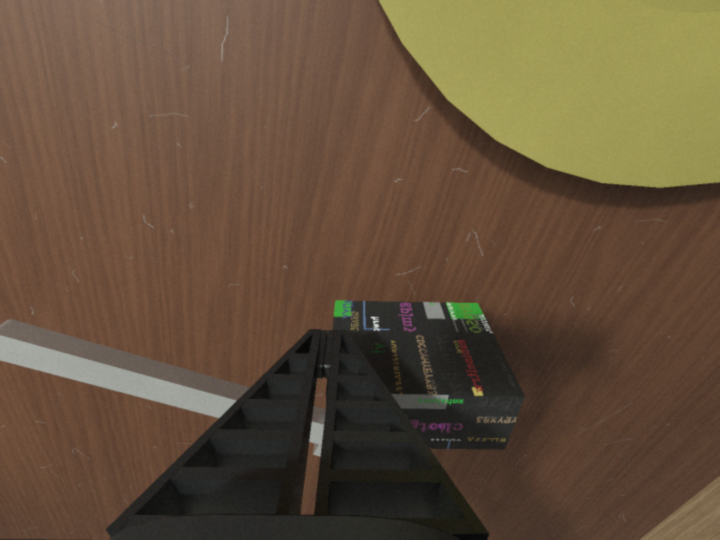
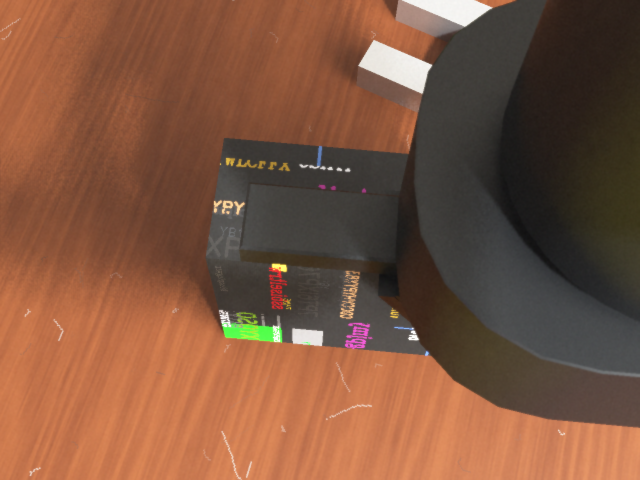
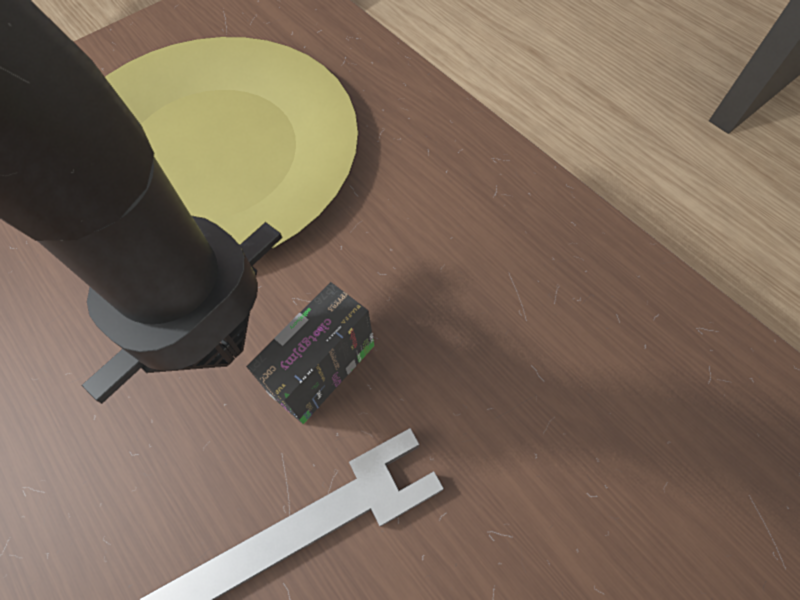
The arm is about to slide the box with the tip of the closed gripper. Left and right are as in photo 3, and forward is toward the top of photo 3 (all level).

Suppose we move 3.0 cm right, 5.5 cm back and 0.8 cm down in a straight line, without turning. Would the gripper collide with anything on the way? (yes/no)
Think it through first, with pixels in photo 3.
Path of the gripper's tip: [232, 355] to [272, 446]
Height above the table: 4.9 cm to 4.2 cm
After 1.5 cm, a finger hits the box at [245, 366].
Answer: yes
